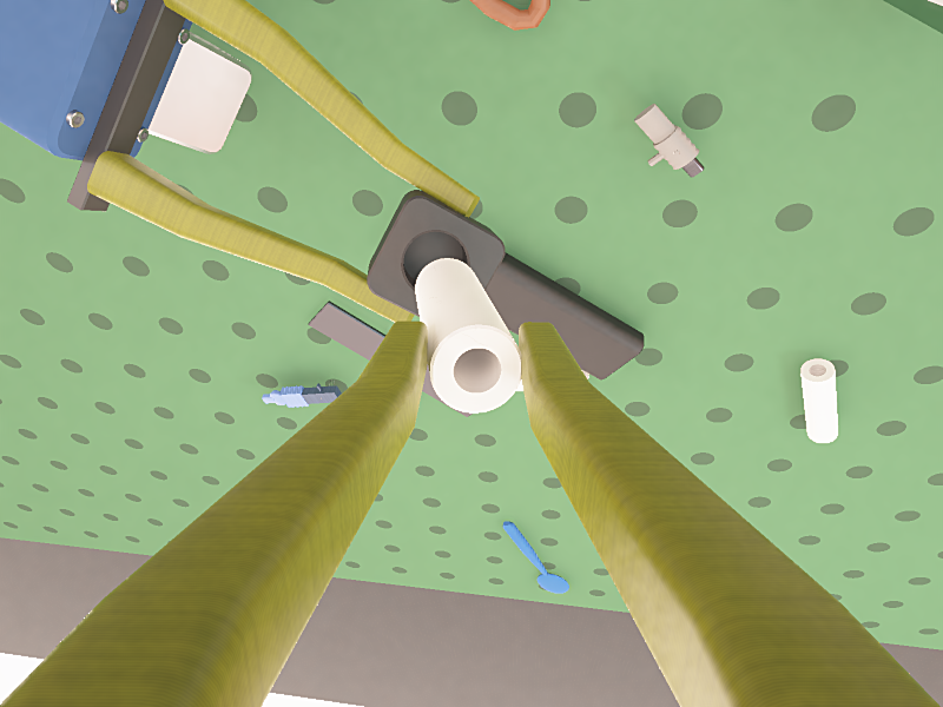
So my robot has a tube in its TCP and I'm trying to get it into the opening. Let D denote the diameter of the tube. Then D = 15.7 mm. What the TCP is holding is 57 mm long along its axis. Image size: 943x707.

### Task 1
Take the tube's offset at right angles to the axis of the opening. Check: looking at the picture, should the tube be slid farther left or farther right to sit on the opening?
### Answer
Farther left

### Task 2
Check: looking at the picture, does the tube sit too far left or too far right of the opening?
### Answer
Too far right

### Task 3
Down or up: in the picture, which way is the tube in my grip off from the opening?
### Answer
down

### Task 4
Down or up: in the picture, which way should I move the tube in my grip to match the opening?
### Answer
up
